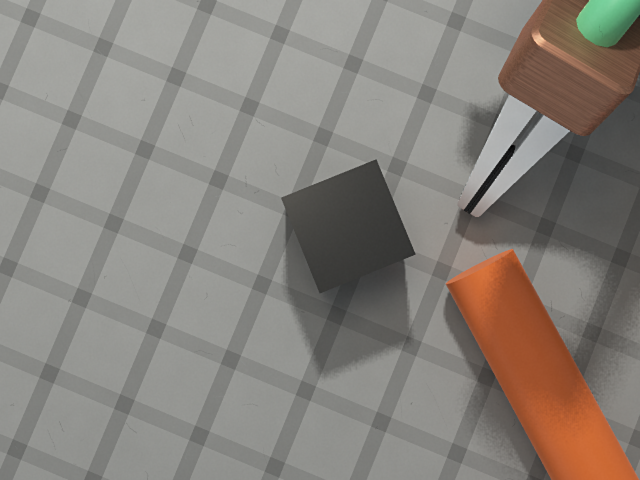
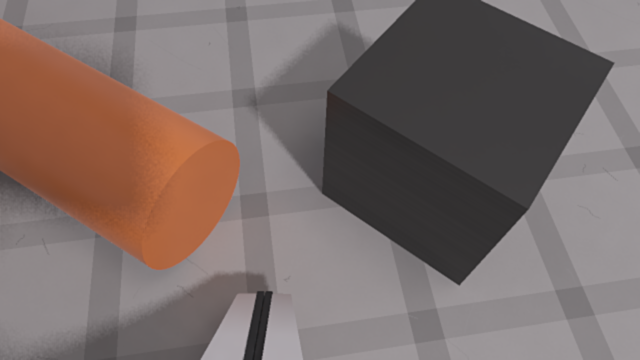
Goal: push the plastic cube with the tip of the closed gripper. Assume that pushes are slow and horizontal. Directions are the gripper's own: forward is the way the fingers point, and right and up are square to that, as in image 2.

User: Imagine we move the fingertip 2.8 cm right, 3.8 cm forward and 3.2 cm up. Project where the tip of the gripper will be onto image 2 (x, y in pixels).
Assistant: [380, 127]

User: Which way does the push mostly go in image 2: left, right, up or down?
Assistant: up

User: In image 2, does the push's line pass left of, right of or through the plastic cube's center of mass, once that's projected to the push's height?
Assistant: Left of it

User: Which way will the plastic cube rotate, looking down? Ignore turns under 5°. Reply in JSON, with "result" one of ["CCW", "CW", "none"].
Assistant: {"result": "CW"}
